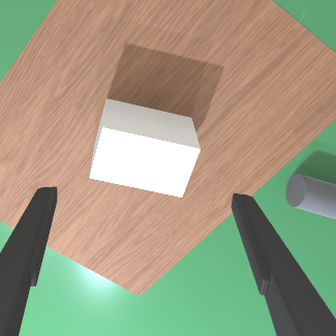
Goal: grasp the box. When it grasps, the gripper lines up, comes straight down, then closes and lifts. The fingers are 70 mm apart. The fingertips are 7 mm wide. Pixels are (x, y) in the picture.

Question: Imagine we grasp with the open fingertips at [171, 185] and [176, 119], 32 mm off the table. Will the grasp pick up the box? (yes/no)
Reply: yes
